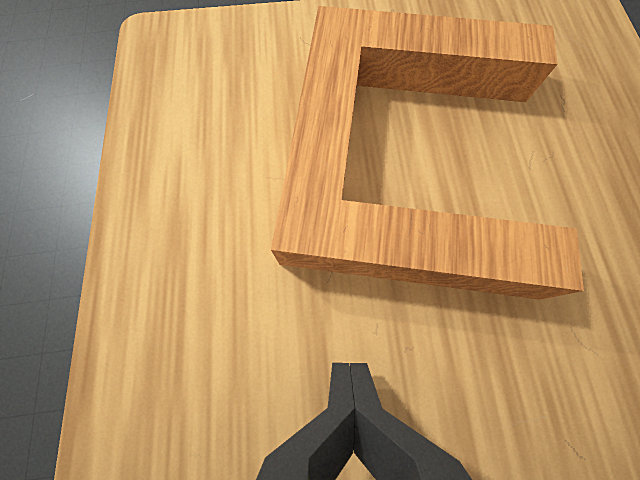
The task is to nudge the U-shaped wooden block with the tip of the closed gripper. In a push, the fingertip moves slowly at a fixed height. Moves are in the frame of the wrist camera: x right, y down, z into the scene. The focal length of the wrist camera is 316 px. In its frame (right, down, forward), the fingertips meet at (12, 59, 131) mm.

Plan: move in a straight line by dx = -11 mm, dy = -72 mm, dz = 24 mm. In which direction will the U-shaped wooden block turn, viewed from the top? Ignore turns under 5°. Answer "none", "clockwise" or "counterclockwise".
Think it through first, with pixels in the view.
The push goes from (349, 382) to (322, 212).
In the view, it goes mostly up.
The center of mass is at (395, 138). Projected to the push's height, it's at (392, 146).
The push's line passes left of the center of mass.
Pushing up, left of the center of mass, turns it clockwise.
Answer: clockwise

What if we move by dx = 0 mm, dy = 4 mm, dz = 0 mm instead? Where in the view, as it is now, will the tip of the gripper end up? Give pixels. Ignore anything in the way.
(349, 392)

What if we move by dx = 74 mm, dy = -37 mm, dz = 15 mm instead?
(506, 288)

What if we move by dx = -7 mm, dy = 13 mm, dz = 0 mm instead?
(331, 415)
